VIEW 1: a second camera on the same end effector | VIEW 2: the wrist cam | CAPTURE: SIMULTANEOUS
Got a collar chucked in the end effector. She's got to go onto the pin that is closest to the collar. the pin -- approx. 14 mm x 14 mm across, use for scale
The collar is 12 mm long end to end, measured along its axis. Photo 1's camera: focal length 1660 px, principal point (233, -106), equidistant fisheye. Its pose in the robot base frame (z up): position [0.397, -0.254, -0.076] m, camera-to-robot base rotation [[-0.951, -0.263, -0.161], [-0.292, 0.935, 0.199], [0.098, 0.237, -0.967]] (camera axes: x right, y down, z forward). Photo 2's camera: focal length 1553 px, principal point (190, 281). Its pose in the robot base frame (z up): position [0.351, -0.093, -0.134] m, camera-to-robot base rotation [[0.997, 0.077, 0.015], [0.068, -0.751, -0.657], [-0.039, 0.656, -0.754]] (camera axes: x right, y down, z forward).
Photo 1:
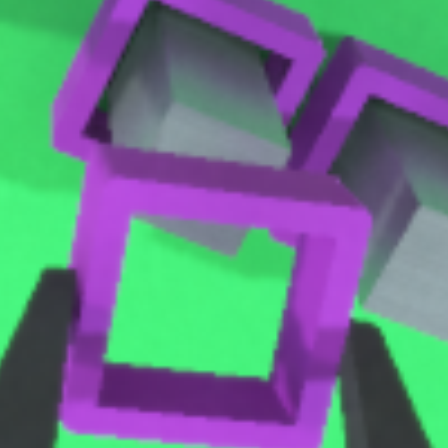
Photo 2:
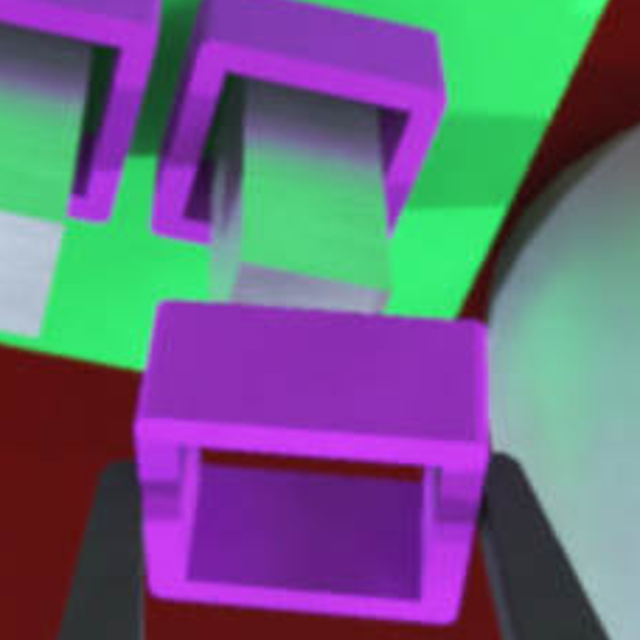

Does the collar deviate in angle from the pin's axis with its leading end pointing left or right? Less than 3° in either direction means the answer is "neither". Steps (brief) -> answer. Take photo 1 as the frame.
Leading end at (193, 280)
10 mm back along its center line: (213, 316)
If it were straight, that would be at (201, 327)
The difference has a component of 13.1 px right
At about 10.63 px/mm, that's 13.1 / 10.63 = 1.2 mm
Its rear end leans asin(1.2 / 10) = 7° that way, so its leading end points left
Final answer: Left
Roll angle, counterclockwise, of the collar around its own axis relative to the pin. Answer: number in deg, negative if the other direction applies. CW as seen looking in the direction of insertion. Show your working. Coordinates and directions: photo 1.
Across its leading end, its midline runs from (67, 264) to (315, 293)
Matched to the pin, that would run from (77, 235) to (305, 321)
So it's rolled about 14° counterclockwise
Final answer: +14
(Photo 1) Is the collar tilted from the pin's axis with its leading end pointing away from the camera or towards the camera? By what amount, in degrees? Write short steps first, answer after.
Leading end at (193, 280)
10 mm back along its center line: (213, 316)
If it were straight, that would be at (201, 327)
The difference has a component of 8.6 px towards the camera
At about 9.22 px/mm, that's 8.6 / 9.22 = 0.9 mm
Its rear end leans asin(0.9 / 10) = 5° that way, so its leading end points away from the camera
Final answer: 5° away
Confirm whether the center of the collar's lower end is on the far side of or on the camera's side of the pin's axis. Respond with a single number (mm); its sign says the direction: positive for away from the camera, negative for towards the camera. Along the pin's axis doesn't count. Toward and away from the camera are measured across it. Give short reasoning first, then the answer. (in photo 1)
Photo 1: leading end at (193, 280), pin at (204, 181)
Photo 2: leading end at (315, 407), pin at (296, 332)
Let g be the gap along the axis, d the offset away from photo 1's camera, and s the offset to the right in photo 1
s ≈ -2.9 mm
In photo 1 it looks 9.5 mm out along the axis: 0.41 g + 0.91 d + 0.02 s = 9.5
In photo 2 it looks 6.2 mm out along the axis: 0.68 g - 0.69 d + 0.24 s = 6.2
Solving: g = 14.3 mm, d = 4.1 mm
Final answer: +4.1
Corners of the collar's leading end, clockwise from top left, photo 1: (90, 140), (341, 174), (290, 407), (46, 382)
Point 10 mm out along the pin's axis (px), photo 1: (212, 221)
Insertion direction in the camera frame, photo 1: [-0.10, -0.24, 0.97]
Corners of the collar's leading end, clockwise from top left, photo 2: (155, 294), (489, 318), (455, 505), (168, 481)
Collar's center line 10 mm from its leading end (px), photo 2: (306, 508)
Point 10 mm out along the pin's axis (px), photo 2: (297, 410)
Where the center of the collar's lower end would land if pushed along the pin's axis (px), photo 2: (311, 293)
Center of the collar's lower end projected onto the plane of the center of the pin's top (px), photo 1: (183, 220)
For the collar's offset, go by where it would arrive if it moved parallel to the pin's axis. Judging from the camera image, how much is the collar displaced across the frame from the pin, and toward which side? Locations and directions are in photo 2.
1.5 mm toward the right
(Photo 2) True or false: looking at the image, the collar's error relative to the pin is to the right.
True
